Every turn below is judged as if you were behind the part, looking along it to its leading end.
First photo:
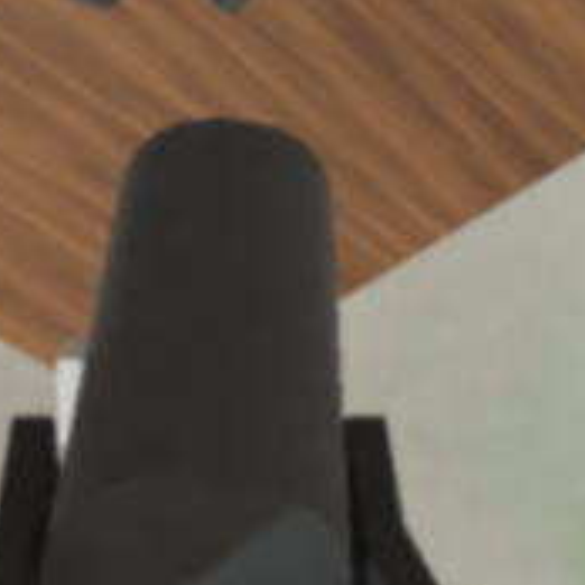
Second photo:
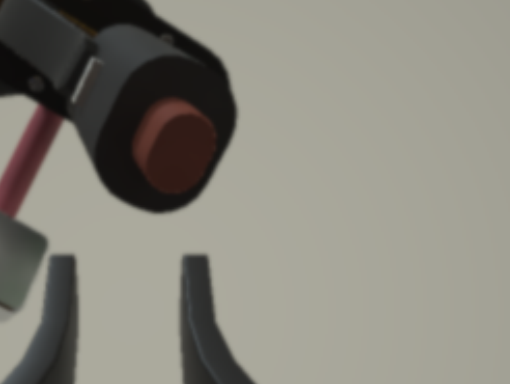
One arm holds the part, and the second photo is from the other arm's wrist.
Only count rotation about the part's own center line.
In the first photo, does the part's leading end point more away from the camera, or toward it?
Away

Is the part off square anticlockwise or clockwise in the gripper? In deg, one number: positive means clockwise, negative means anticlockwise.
4

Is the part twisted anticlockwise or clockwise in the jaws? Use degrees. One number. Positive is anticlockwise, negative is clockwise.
-4
